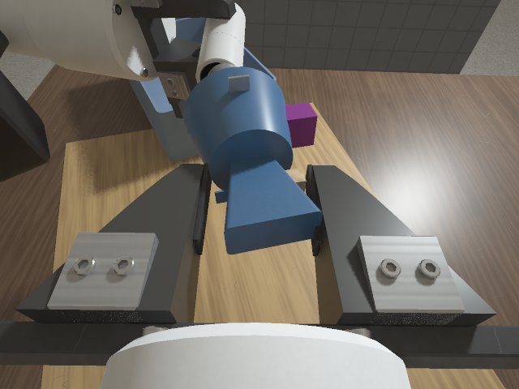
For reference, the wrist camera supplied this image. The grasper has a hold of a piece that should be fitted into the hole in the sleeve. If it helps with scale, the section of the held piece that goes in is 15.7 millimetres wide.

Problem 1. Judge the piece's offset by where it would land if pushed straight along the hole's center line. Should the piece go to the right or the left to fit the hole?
It should go to the left.
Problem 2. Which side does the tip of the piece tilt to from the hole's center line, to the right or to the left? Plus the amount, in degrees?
11° left
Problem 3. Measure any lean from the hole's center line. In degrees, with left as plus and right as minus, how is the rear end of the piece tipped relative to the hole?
-11°
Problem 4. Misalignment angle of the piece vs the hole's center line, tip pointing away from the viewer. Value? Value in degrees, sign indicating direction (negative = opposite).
13
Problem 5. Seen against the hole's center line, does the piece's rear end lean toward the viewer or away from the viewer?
toward
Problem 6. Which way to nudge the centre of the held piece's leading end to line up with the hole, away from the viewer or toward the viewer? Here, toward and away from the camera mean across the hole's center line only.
away
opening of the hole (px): (218, 79)
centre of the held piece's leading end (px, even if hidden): (224, 80)
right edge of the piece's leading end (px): (240, 81)
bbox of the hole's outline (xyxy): [201, 63, 236, 93]
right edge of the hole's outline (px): (236, 82)
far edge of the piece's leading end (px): (223, 95)
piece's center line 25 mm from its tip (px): (234, 110)
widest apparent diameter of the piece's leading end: 34 px
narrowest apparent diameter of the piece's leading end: 32 px
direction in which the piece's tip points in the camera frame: [-0.22, -0.70, 0.68]
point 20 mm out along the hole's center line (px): (215, 110)
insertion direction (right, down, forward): [0.01, -0.83, 0.56]
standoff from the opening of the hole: 2.7 mm
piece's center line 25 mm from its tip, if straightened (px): (220, 120)
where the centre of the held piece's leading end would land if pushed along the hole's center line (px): (224, 76)
